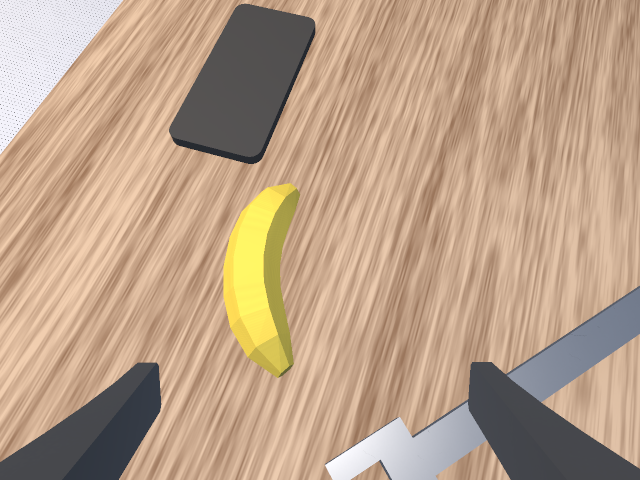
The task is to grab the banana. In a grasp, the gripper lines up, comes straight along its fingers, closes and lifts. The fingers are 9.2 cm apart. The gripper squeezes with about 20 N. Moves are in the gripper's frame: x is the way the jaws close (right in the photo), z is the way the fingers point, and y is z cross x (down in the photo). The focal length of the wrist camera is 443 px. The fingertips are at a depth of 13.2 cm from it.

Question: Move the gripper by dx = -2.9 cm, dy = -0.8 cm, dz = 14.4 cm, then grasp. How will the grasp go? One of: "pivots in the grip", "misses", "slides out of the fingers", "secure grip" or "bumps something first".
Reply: secure grip

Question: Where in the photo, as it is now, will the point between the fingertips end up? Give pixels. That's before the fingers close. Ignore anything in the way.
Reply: (267, 255)

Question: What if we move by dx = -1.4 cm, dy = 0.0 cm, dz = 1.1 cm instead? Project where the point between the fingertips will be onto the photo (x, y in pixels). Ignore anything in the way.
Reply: (271, 368)

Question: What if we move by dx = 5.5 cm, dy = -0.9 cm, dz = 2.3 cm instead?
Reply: (473, 325)
